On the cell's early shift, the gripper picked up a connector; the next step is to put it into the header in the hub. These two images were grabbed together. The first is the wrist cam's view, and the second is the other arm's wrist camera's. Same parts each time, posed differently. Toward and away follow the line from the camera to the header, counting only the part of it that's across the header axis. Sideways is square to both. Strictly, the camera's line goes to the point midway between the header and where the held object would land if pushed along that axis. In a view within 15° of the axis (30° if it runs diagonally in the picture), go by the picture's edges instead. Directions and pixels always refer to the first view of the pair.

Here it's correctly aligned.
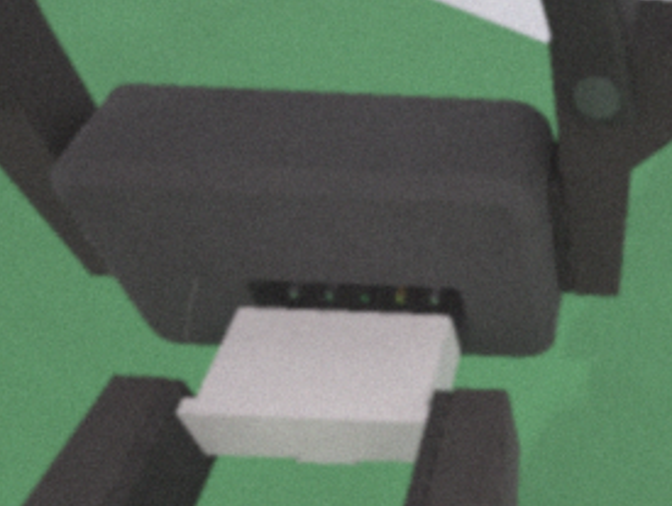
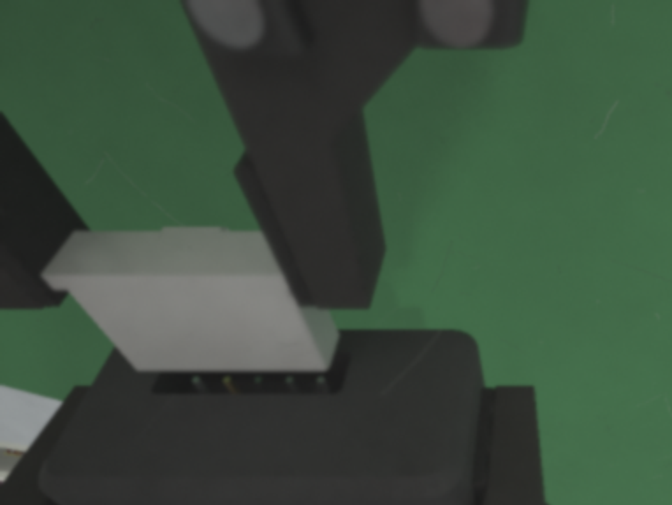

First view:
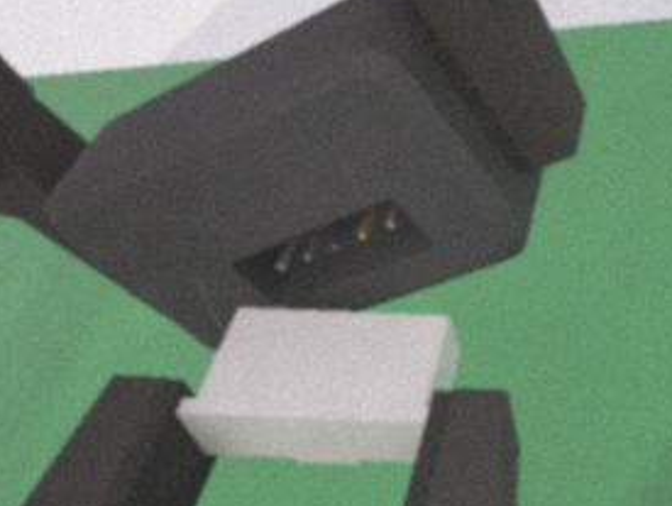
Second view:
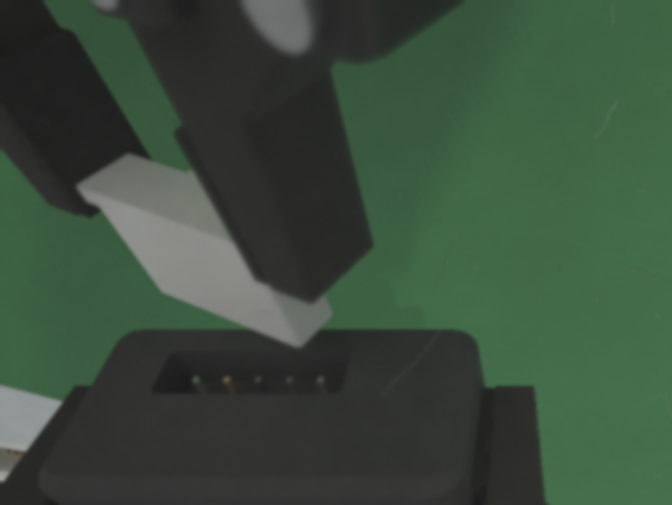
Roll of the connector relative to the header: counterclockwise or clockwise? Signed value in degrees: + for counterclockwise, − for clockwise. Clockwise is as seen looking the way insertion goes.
-26

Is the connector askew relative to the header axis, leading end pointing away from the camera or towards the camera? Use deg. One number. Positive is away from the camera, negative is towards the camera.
1

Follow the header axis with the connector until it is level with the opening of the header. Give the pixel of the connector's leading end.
(367, 291)

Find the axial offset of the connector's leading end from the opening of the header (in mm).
6.6 mm

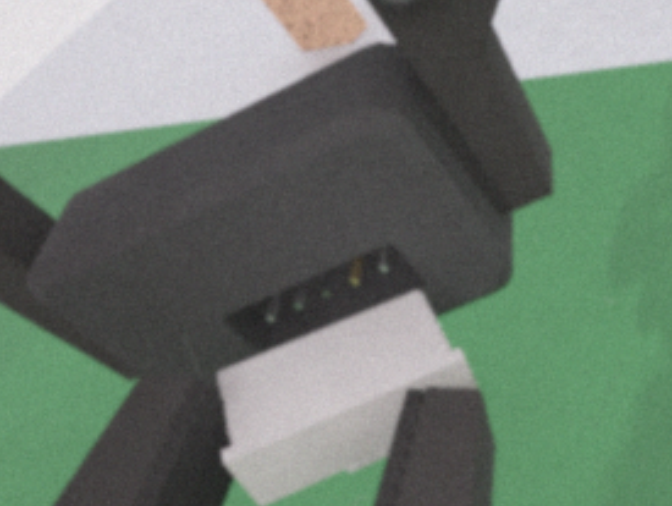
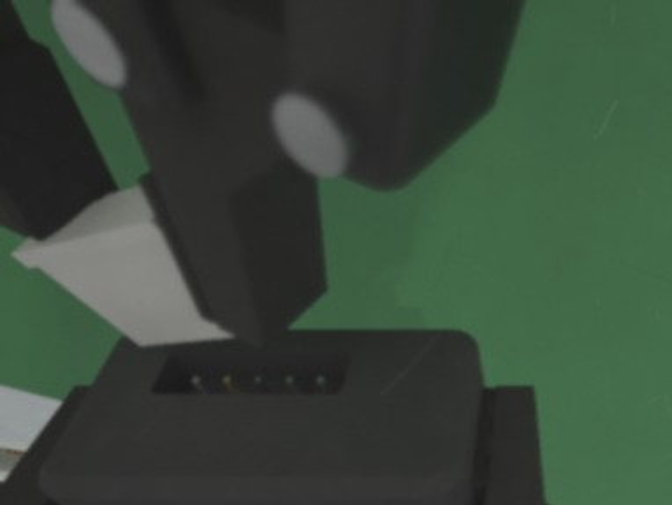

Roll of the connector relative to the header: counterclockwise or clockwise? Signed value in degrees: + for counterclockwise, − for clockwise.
-15

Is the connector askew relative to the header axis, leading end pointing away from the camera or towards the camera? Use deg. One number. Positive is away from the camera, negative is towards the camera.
14

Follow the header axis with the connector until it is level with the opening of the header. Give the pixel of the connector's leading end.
(341, 302)

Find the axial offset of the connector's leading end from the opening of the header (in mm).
8.3 mm

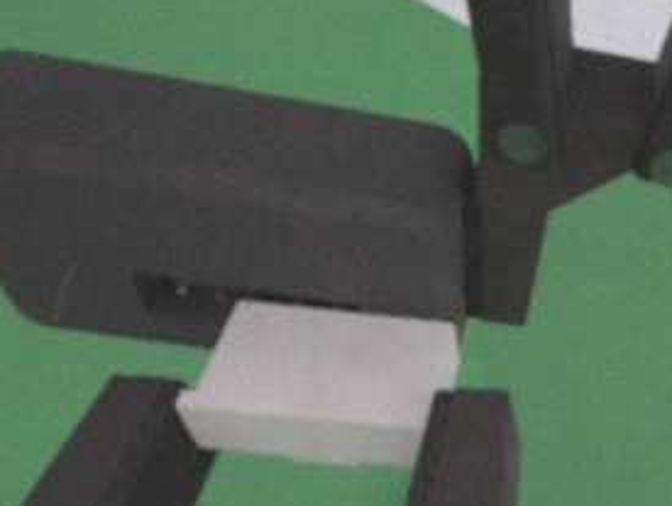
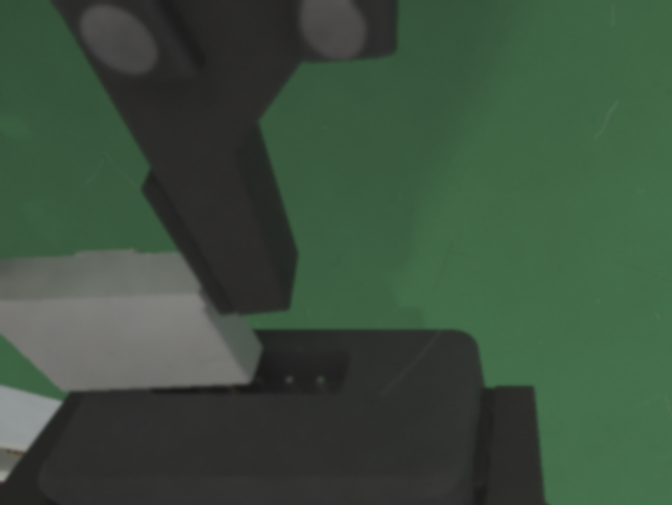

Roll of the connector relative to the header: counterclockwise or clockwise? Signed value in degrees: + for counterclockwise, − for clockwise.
3

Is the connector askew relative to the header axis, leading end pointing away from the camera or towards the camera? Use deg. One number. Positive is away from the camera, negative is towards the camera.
0

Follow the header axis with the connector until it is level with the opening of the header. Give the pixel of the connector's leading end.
(354, 325)

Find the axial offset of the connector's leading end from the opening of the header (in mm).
0.8 mm
